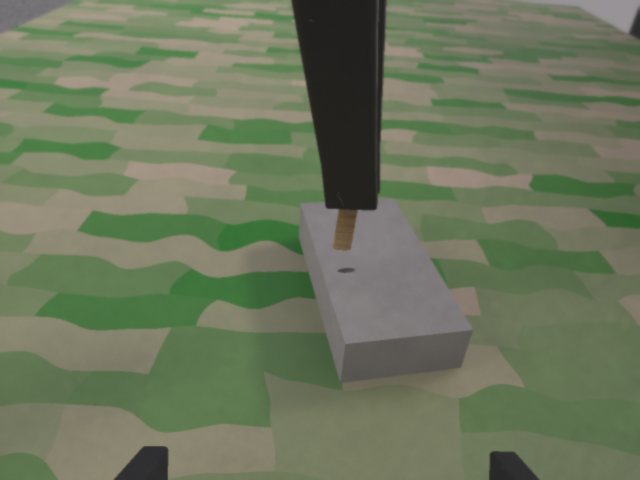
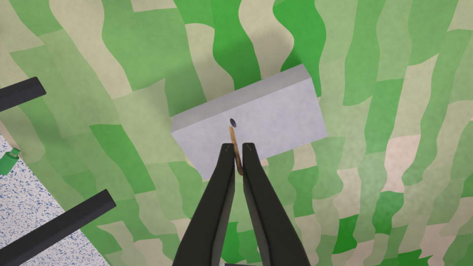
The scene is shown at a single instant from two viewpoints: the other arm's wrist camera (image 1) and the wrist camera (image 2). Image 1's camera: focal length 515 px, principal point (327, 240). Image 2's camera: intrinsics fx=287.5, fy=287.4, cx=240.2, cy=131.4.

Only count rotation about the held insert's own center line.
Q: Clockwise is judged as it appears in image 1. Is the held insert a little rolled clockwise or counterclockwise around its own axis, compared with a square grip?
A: counterclockwise

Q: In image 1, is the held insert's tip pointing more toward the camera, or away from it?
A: away

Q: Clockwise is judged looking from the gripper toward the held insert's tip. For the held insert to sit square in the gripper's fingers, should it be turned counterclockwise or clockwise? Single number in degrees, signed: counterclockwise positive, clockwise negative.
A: -14

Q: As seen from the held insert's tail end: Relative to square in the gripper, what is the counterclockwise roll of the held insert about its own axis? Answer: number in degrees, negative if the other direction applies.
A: 14
